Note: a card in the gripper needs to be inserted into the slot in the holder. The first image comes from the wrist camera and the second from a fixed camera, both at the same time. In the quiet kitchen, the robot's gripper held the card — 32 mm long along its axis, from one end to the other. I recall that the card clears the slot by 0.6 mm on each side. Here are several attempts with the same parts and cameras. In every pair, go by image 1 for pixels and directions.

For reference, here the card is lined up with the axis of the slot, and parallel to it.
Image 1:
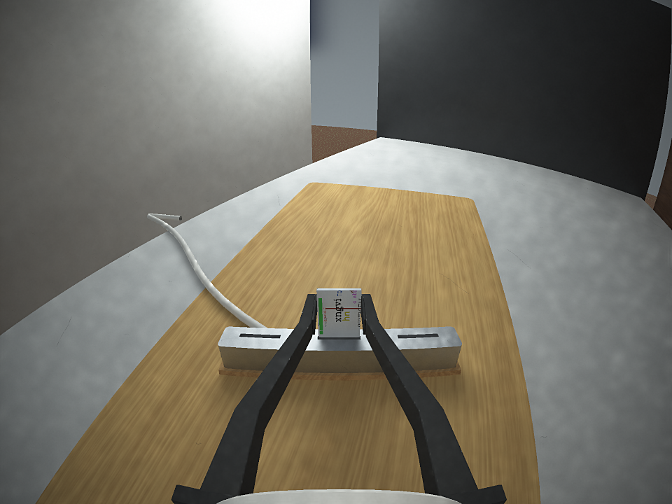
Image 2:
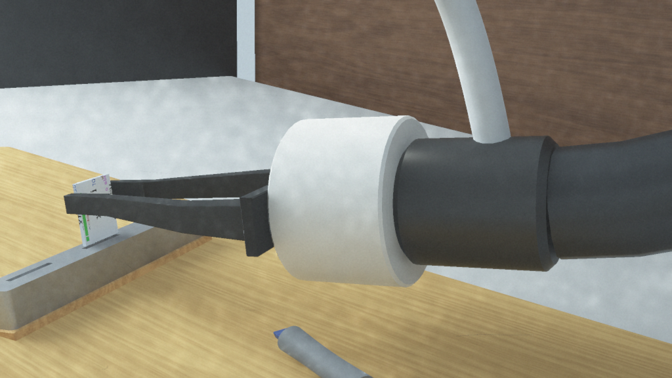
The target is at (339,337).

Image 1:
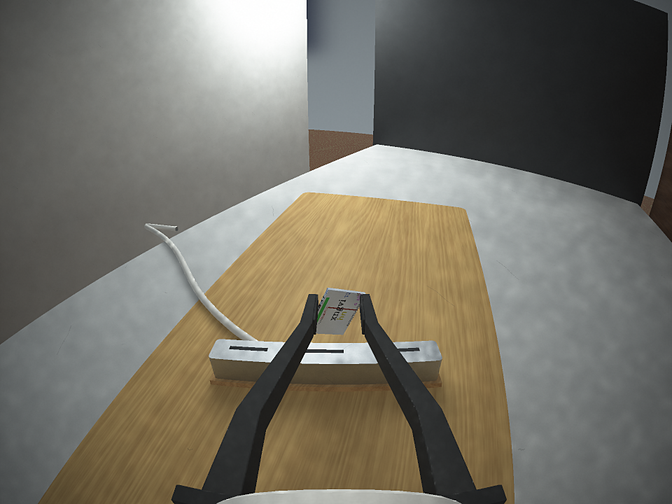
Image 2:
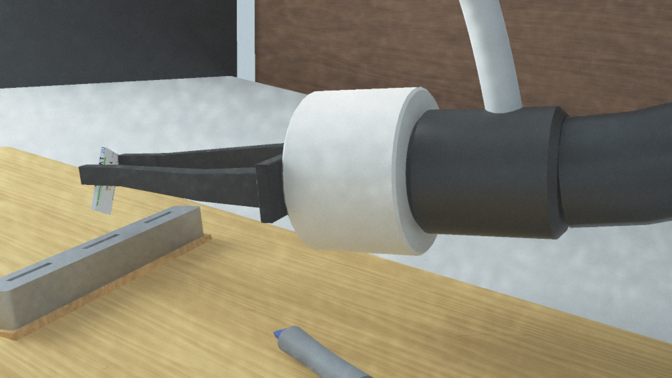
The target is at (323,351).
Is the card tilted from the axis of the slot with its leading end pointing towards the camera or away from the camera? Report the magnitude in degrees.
5° away
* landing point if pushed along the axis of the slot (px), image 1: (325,352)

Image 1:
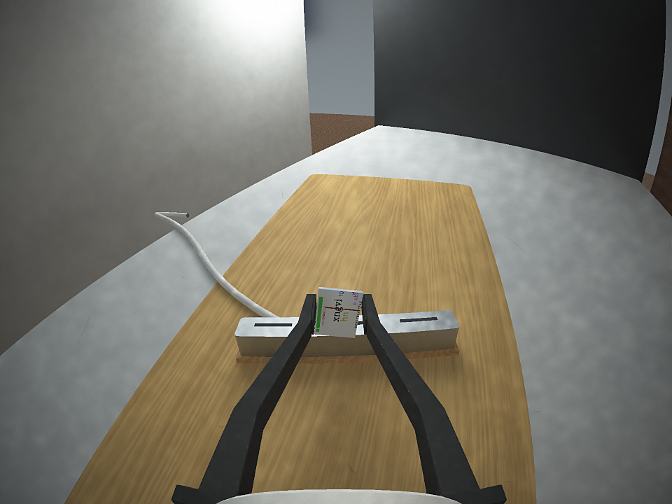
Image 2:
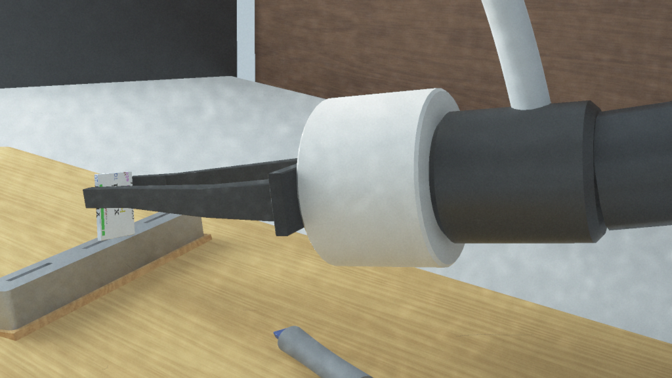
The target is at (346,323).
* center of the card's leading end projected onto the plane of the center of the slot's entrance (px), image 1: (334,341)

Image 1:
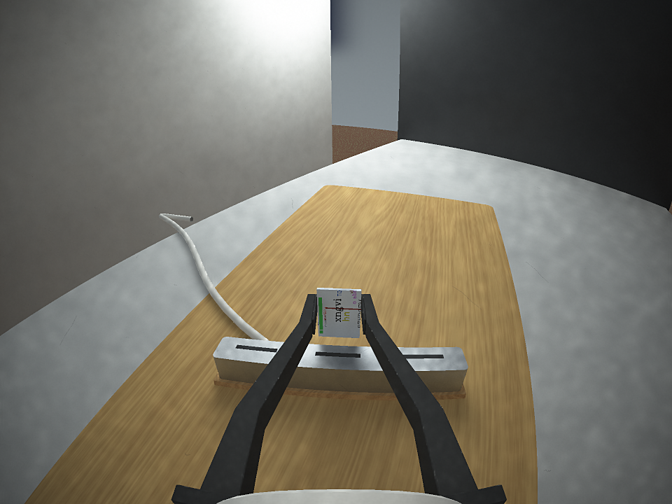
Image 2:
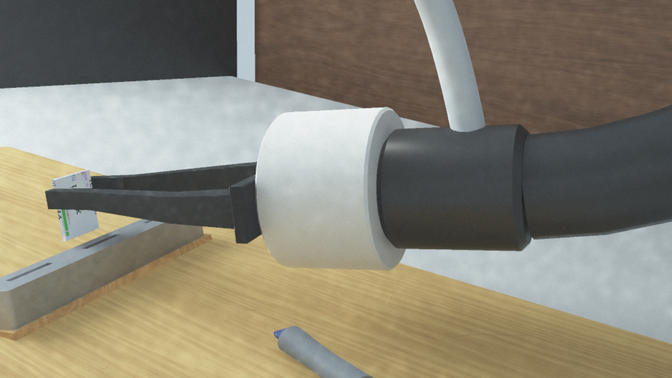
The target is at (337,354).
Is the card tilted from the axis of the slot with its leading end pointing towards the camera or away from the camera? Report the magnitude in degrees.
0°
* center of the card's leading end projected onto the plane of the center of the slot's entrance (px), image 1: (339,340)

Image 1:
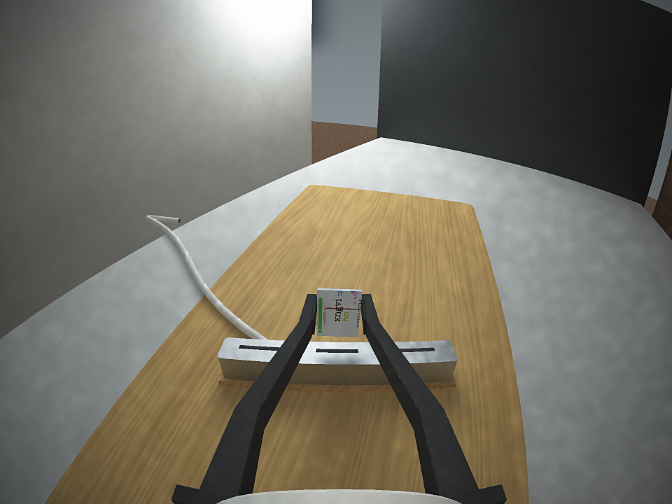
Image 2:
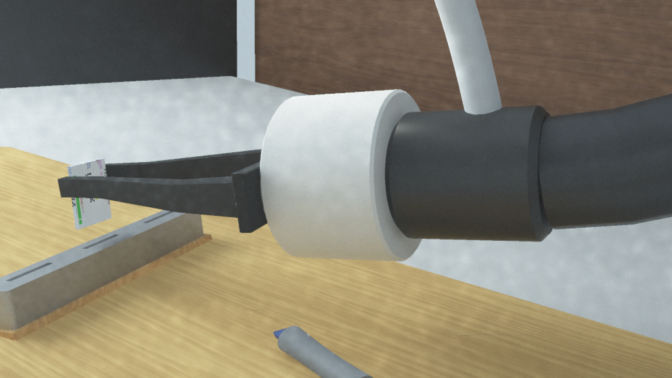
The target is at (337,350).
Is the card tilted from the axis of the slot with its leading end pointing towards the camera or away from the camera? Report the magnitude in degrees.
1° away
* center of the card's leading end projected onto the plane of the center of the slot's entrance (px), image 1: (337,347)

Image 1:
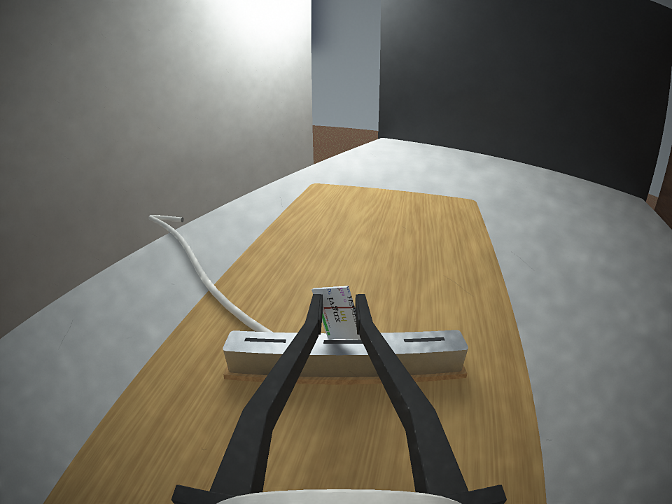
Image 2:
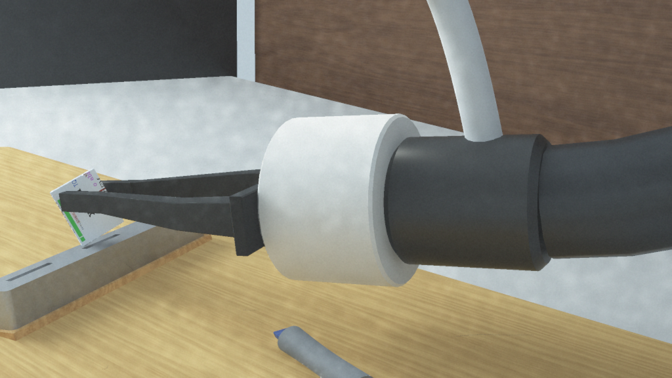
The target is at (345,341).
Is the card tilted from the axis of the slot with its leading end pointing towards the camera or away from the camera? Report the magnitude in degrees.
11° towards
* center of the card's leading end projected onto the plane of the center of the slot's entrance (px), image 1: (345,344)
